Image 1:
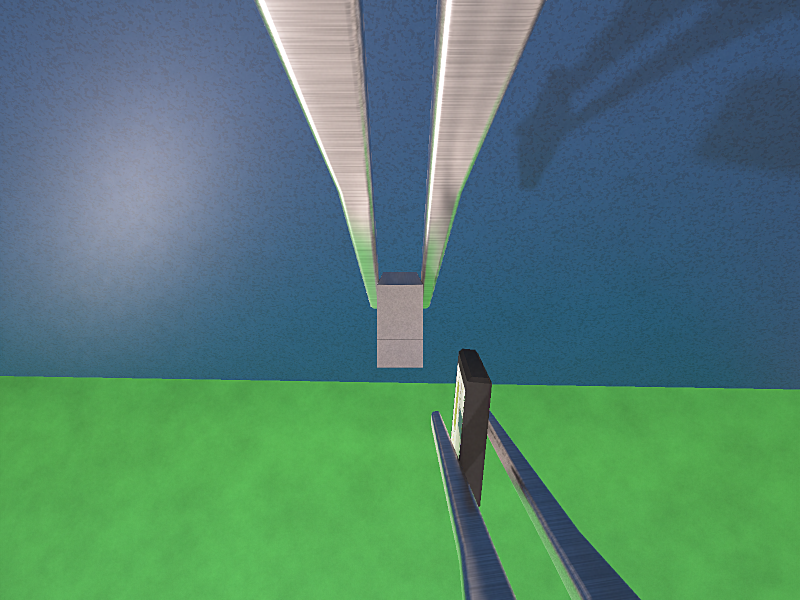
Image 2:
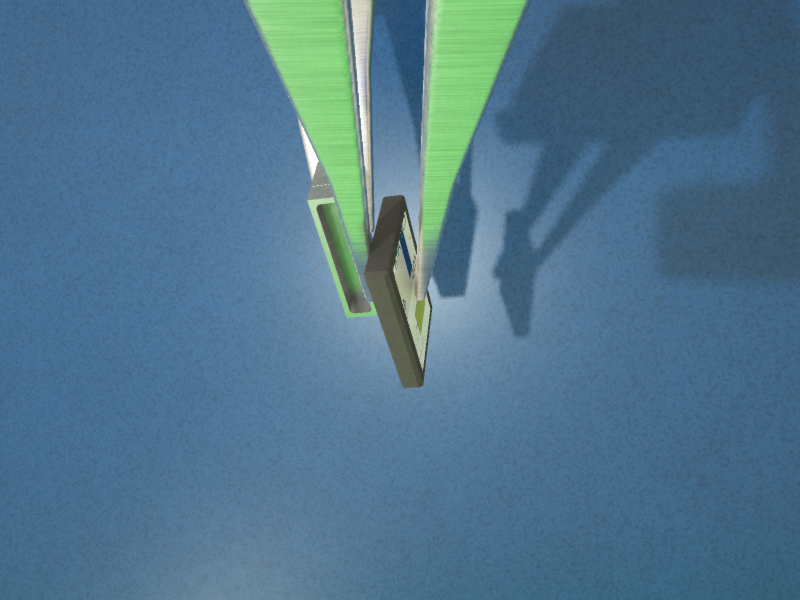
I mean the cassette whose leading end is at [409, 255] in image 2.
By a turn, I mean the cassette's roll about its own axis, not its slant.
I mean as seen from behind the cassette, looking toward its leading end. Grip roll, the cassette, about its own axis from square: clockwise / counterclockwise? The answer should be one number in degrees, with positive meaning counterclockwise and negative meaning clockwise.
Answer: 12
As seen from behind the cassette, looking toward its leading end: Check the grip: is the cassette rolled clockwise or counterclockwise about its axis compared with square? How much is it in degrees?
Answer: Counterclockwise, 12°
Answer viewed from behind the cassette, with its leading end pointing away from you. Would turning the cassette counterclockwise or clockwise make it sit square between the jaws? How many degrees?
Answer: Clockwise, 12°
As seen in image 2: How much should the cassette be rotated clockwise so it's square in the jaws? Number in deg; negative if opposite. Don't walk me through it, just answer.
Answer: 12
